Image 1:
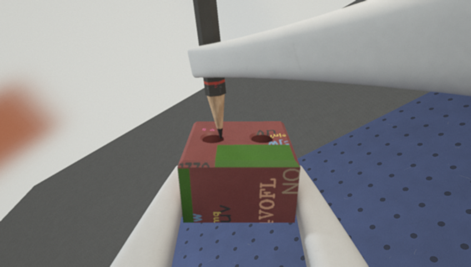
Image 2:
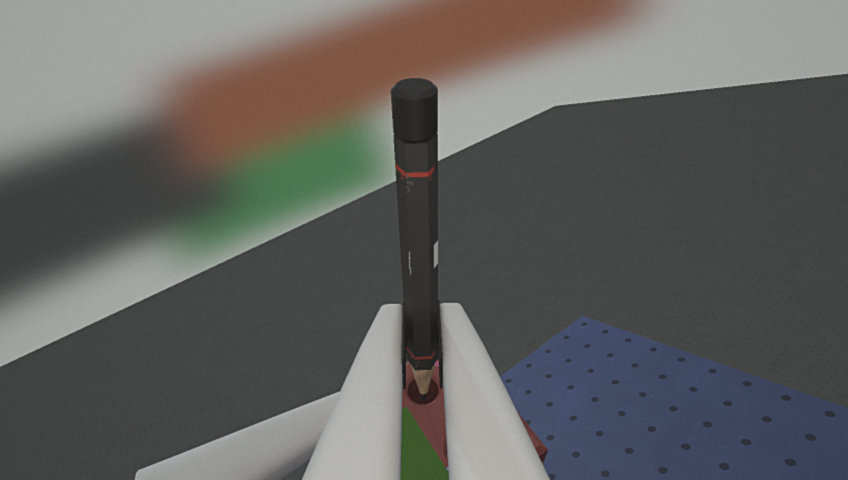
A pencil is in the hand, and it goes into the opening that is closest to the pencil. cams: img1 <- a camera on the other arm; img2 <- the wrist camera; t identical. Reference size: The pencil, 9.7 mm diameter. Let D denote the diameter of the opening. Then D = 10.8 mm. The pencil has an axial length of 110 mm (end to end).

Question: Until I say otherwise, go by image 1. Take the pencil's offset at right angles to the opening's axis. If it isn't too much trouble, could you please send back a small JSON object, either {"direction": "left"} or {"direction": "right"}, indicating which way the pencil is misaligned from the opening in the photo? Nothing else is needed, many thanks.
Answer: {"direction": "right"}
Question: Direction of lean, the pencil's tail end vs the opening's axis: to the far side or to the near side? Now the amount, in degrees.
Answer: 3° to the far side
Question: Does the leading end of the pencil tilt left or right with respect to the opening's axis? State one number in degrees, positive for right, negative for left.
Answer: +5
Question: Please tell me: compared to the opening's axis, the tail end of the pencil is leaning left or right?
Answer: Left
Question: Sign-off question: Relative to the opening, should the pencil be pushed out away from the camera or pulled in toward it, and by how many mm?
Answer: Out away from the camera, 2 mm
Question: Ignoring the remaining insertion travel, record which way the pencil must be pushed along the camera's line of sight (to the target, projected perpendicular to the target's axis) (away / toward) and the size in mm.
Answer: Away, 2 mm
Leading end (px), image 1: (221,138)
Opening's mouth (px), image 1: (213,137)
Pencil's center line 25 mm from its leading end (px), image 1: (215,88)
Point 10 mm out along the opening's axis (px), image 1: (212,118)
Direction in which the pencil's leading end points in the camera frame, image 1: [0.09, 0.92, 0.37]
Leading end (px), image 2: (423,400)
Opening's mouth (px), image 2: (422,388)
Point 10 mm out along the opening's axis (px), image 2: (422,373)
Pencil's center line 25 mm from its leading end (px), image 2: (422,353)
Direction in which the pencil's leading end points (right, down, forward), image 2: [0.02, 0.78, 0.63]
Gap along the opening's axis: 0 mm
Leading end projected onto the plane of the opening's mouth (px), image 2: (423,400)
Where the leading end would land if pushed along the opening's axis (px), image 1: (221,139)
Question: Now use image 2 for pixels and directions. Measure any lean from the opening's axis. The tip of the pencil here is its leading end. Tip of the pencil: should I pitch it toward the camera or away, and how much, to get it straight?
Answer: Away, 5°
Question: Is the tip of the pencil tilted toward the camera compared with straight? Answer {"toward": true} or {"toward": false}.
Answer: {"toward": true}
